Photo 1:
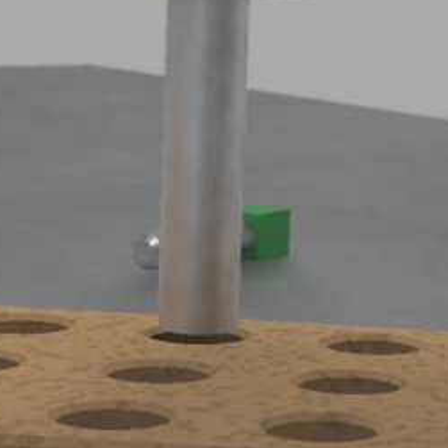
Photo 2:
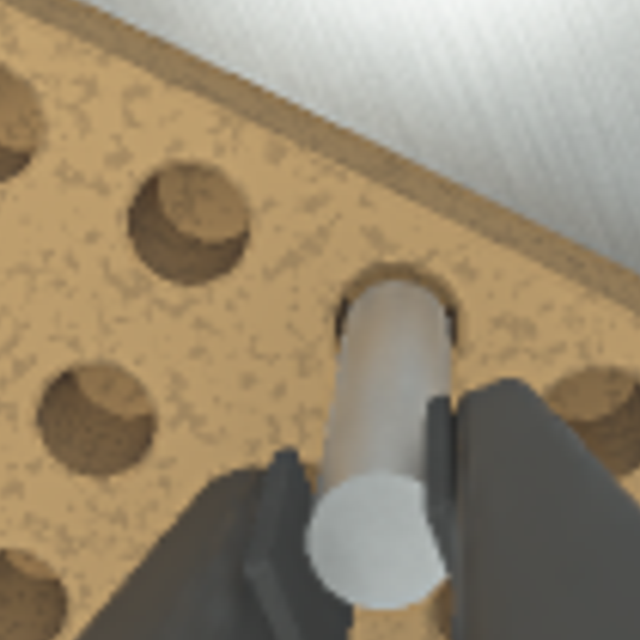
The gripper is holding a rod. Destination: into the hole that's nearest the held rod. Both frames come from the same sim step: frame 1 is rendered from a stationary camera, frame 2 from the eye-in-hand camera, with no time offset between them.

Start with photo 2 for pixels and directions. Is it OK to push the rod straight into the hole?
Yes. It's lined up and straight, so slide it straight in.
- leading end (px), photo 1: (197, 326)
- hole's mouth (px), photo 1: (197, 333)
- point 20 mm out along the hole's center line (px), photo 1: (201, 192)
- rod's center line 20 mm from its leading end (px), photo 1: (202, 185)
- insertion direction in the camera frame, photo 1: [-0.06, 0.99, 0.13]
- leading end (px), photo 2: (396, 331)
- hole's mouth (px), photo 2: (396, 328)
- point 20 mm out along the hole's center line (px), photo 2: (392, 384)
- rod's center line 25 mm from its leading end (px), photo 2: (391, 403)
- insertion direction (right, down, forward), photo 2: [0.07, -0.28, 0.96]
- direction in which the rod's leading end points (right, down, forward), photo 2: [0.07, -0.28, 0.96]
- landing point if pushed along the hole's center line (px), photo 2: (396, 329)
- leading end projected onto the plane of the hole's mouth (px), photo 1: (197, 333)
